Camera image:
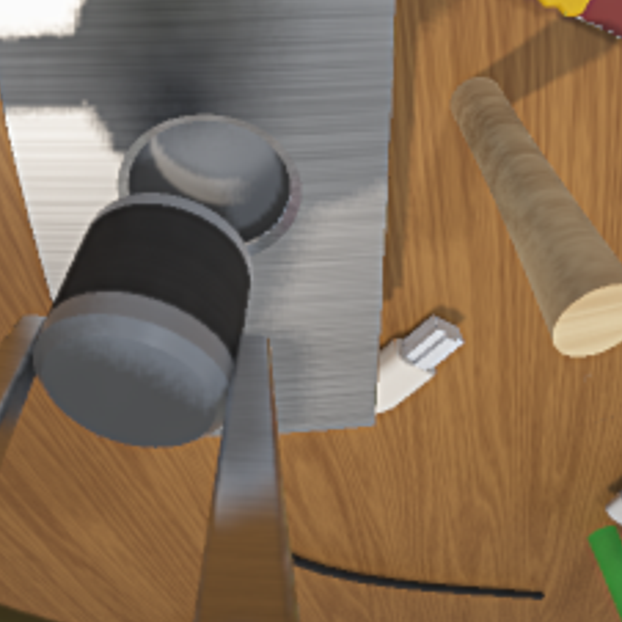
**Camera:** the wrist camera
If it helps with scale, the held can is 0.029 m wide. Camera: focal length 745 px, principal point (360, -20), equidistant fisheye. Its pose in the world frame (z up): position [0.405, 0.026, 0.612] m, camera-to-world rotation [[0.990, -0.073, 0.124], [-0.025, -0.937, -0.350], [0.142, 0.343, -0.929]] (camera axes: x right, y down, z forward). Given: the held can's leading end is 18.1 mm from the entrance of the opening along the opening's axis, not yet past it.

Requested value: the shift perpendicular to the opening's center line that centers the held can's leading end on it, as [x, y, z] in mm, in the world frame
[6.3, -0.7, 0.0]
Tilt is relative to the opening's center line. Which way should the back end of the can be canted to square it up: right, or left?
It should be canted right.
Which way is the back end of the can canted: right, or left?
It's canted left.
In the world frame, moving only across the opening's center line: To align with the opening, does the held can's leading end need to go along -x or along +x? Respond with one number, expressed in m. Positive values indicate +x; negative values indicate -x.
0.0063
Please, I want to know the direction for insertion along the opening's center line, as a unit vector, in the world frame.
[0.00, 0.00, -1.00]
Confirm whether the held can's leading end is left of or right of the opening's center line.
left
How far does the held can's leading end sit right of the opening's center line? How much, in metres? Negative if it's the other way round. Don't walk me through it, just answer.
-0.0063
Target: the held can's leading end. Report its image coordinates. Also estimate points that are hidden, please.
(169, 254)
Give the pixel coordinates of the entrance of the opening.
(209, 193)
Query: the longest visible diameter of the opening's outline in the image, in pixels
164 px
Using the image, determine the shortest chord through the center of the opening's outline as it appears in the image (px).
130 px
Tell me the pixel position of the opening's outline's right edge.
(290, 201)
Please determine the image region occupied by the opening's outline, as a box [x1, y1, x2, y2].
[127, 124, 290, 255]
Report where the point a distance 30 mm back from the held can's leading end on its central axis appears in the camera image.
(130, 384)
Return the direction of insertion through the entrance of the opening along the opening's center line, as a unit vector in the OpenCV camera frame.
[-0.14, -0.34, 0.93]
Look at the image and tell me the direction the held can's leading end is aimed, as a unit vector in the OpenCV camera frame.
[-0.02, -0.32, 0.95]
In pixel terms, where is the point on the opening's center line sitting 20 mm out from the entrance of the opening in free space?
(205, 262)
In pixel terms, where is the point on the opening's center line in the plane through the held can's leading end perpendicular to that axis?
(206, 255)
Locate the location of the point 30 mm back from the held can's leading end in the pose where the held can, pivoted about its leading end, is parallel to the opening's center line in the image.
(157, 389)
